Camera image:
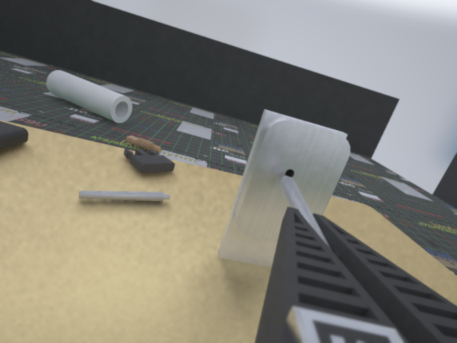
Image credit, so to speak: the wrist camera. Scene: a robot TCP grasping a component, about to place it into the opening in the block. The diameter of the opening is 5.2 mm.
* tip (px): (285, 179)
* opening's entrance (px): (289, 173)
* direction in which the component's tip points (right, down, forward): [0.00, -0.35, 0.94]
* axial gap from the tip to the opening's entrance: 4 mm
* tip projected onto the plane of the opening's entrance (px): (283, 177)
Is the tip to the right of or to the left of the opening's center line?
left
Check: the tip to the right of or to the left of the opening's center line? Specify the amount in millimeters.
3 mm left
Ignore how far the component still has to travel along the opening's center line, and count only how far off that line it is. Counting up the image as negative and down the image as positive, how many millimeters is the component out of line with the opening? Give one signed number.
+2 mm
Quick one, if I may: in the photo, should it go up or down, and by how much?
Up, 2 mm
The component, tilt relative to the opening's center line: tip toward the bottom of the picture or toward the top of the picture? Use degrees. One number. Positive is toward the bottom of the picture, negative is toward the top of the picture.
1
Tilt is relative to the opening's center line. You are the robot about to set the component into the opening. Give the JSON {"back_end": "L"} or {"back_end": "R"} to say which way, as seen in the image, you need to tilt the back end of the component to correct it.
{"back_end": "R"}
